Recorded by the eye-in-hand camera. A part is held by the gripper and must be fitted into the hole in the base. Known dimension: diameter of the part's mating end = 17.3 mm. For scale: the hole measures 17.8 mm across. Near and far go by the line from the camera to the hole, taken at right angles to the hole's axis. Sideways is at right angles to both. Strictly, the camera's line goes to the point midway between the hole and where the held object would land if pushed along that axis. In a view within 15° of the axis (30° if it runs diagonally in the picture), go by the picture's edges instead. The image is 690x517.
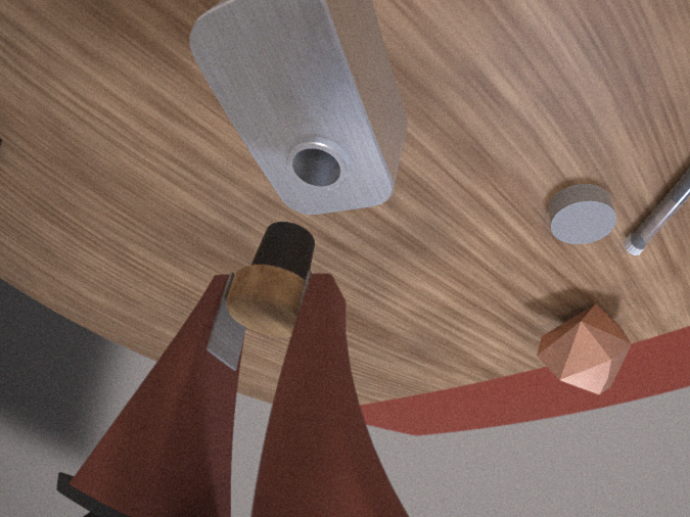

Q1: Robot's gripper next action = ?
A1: It's lined up and straight, so guide it straight in.
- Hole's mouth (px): [316, 168]
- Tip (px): [290, 238]
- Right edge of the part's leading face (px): [314, 246]
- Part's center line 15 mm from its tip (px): [277, 281]
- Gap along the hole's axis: 30.5 mm
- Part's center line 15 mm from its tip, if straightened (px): [276, 281]
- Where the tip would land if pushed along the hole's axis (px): [315, 168]
